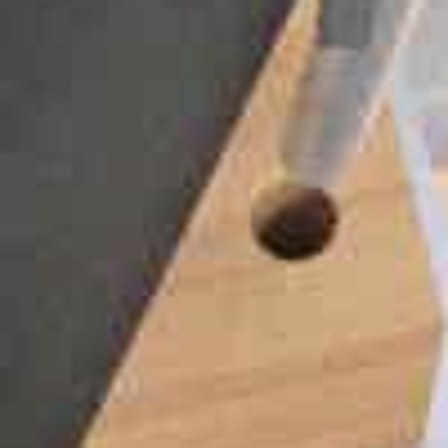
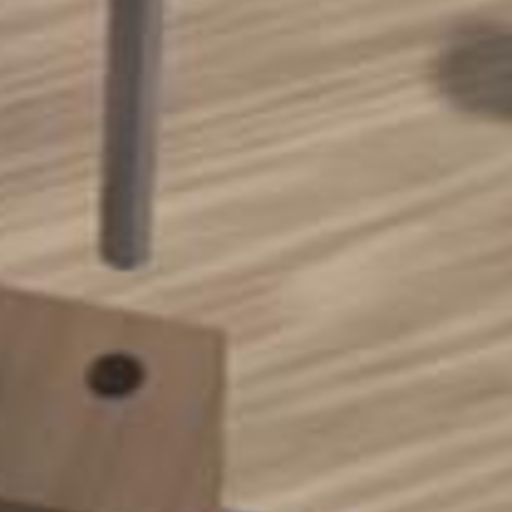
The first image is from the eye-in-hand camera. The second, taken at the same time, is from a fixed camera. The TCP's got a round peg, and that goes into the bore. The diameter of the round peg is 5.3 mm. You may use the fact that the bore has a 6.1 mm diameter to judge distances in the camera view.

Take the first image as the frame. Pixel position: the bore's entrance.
[292, 216]
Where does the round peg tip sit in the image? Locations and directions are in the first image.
[317, 150]
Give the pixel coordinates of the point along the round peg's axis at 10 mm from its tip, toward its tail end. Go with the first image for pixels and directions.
[340, 89]
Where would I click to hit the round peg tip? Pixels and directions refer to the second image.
[124, 256]
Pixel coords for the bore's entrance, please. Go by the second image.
[112, 373]
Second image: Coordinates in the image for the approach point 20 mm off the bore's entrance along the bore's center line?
[110, 223]
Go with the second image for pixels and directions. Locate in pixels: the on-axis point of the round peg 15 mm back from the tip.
[131, 122]
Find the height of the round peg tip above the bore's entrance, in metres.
0.015
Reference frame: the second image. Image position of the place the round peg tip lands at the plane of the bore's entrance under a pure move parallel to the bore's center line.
[125, 366]
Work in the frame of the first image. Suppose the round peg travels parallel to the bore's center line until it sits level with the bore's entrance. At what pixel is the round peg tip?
[314, 225]
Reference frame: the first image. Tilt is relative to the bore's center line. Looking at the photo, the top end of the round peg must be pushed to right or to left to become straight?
left
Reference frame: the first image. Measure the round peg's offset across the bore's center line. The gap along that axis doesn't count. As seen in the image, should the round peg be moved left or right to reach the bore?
Left
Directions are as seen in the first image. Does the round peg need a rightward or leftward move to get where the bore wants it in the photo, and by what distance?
Leftward, 2 mm
